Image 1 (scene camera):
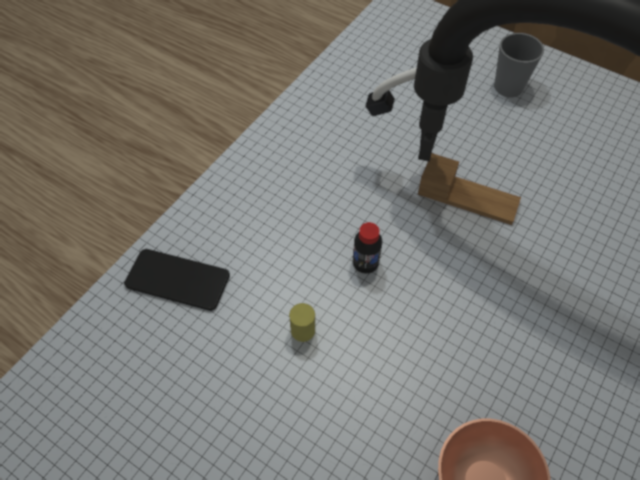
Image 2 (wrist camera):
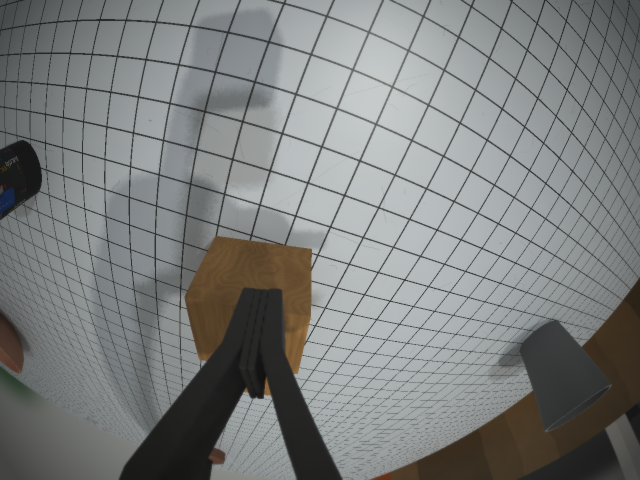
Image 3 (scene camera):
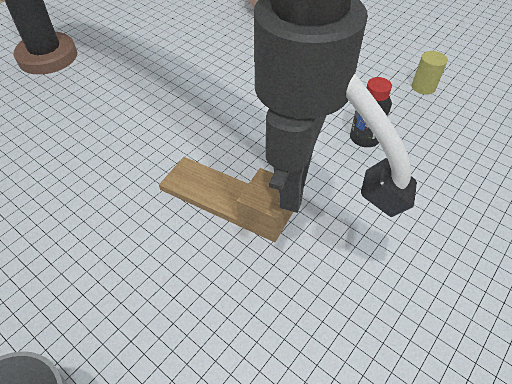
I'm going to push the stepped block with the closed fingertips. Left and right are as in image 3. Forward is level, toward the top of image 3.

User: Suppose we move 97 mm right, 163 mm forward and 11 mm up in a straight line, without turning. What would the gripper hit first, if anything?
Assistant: The bottle
